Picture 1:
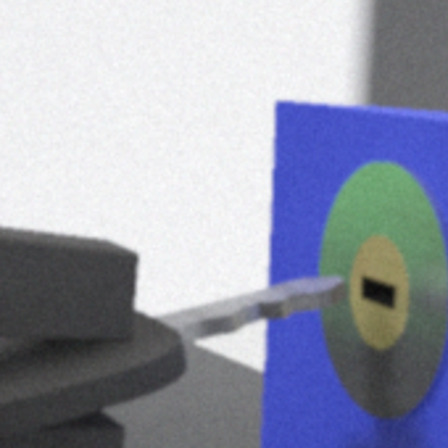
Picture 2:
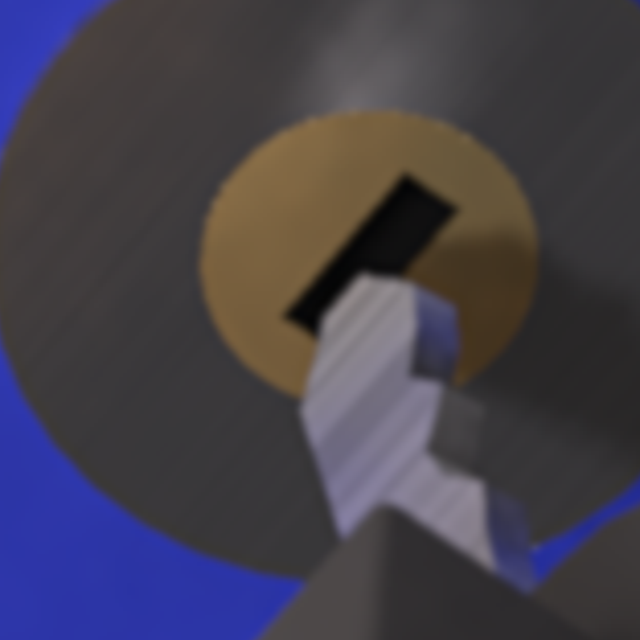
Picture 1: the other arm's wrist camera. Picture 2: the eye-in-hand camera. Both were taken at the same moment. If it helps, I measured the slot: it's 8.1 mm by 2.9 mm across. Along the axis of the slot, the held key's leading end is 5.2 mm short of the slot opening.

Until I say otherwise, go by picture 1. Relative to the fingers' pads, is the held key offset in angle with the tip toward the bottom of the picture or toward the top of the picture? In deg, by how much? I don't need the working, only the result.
Up, 17 degrees

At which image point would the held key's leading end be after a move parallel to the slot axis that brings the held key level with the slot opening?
(380, 286)

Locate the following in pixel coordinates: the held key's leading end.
(341, 286)

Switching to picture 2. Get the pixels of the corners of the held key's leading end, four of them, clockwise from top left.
(361, 276), (403, 299), (368, 339), (326, 317)

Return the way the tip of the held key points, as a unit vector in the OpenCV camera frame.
[-0.24, -0.59, 0.77]

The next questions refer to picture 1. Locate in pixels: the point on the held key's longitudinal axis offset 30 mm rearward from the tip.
(86, 354)

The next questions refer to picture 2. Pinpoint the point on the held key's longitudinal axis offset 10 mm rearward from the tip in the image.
(422, 468)

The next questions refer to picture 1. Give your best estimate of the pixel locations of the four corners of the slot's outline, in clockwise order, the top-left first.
(362, 274), (397, 286), (395, 310), (360, 298)

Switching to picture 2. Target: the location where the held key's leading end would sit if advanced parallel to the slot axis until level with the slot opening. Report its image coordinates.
(359, 245)

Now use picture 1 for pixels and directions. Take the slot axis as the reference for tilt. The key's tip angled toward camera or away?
toward

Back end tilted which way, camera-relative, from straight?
Away from the camera.

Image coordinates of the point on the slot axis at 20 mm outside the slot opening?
(219, 295)

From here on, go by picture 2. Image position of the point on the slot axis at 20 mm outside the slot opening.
(393, 526)

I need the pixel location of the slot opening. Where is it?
(370, 262)

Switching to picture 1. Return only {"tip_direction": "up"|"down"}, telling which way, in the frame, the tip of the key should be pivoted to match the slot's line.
{"tip_direction": "down"}

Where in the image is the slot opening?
(378, 292)

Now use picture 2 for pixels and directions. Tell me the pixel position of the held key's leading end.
(364, 308)
